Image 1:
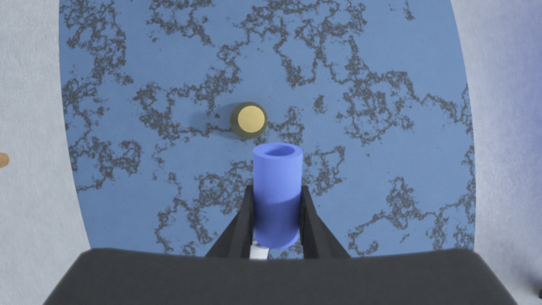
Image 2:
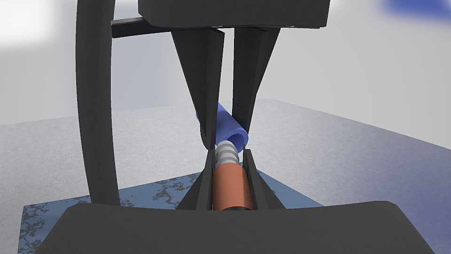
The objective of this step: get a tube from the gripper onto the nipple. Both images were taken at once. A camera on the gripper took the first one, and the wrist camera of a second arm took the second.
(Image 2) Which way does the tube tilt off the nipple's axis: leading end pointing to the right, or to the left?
right
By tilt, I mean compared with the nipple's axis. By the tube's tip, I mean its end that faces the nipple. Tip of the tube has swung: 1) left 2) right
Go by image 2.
2
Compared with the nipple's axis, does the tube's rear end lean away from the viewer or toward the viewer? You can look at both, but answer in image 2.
toward
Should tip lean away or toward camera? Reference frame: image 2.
toward
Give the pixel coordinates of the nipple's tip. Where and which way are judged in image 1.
[258, 243]
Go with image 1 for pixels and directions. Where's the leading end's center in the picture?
[276, 236]
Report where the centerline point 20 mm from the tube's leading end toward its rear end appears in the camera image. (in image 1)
[277, 192]
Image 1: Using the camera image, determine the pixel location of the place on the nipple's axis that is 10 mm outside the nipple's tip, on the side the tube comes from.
[268, 221]
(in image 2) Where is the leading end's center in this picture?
[234, 143]
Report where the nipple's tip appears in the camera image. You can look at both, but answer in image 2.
[225, 148]
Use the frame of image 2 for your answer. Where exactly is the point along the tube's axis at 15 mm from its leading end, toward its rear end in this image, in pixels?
[222, 128]
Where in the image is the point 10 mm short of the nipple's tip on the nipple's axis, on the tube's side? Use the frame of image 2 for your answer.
[224, 140]
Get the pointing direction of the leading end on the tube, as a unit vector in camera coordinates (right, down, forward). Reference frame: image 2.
[0.43, 0.51, -0.75]
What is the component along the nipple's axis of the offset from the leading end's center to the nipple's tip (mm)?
5.5 mm
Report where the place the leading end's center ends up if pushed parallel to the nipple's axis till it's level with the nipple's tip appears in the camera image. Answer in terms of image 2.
[235, 147]
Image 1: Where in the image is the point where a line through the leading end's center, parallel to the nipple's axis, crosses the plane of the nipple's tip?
[270, 247]
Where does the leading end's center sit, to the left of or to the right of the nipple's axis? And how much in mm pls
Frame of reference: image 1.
right, 5.2 mm
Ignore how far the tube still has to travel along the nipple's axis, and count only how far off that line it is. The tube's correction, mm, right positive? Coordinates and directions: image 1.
-5.2 mm
